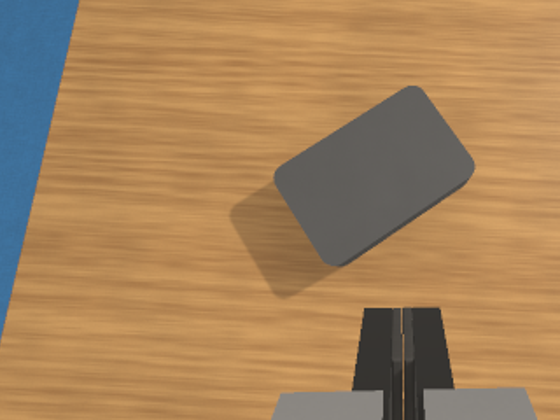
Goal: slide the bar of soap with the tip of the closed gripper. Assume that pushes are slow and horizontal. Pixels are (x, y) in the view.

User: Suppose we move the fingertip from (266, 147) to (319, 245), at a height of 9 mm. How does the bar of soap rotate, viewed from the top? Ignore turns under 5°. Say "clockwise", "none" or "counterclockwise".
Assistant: counterclockwise
